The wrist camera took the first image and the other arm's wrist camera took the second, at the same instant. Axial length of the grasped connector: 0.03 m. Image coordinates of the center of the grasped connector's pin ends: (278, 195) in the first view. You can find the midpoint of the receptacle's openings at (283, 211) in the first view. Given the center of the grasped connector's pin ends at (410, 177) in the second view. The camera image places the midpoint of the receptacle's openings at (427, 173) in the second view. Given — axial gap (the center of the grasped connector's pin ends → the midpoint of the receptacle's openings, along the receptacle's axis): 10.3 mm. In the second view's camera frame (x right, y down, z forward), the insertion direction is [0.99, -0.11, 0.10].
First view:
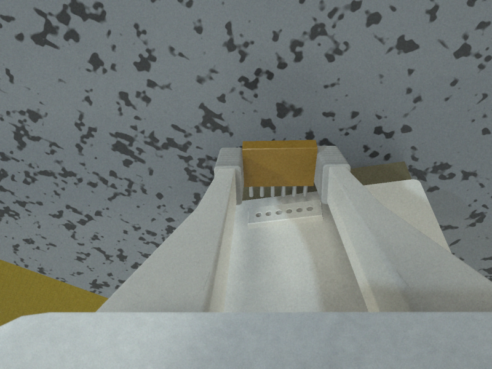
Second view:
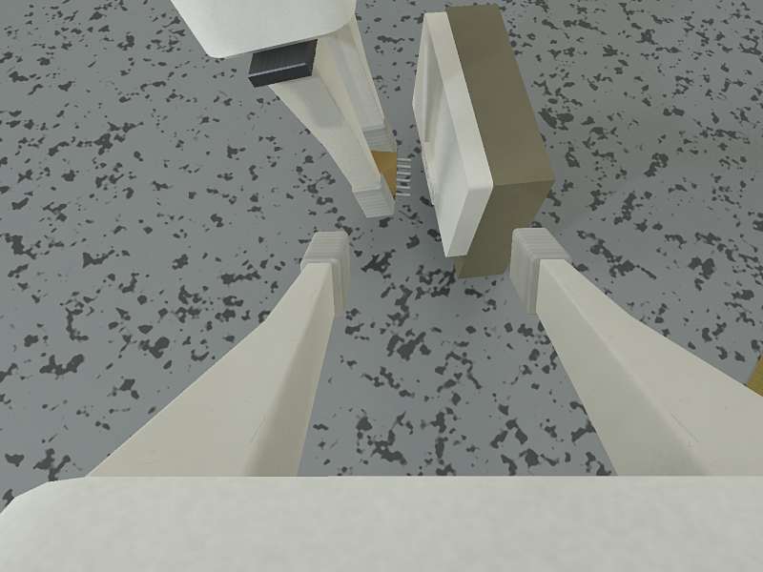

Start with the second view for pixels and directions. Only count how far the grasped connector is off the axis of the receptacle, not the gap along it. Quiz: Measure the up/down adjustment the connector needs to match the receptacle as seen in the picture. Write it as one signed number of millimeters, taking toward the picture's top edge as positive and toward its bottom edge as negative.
+1.5 mm
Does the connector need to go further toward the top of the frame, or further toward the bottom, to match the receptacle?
Further toward the top
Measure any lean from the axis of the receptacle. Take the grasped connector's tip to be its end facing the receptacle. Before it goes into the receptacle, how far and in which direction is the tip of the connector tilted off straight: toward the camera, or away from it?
7° toward the camera
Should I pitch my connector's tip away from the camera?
Yes.
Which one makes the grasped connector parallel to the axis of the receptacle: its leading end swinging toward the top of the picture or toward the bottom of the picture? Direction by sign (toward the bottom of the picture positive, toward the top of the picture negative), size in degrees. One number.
-9
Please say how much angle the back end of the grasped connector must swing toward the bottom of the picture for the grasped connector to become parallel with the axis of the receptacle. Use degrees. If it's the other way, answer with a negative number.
9
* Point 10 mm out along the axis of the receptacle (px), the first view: (280, 196)
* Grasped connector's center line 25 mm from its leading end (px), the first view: (279, 153)
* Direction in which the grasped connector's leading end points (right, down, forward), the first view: [0.04, 0.75, 0.66]
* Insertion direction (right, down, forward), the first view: [0.23, 0.74, 0.64]
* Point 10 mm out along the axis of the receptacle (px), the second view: (410, 175)
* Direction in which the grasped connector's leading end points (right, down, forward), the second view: [1.00, 0.06, 0.02]
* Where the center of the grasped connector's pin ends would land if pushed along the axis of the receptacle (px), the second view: (427, 176)
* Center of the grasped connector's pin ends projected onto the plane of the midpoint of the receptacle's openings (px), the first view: (281, 210)
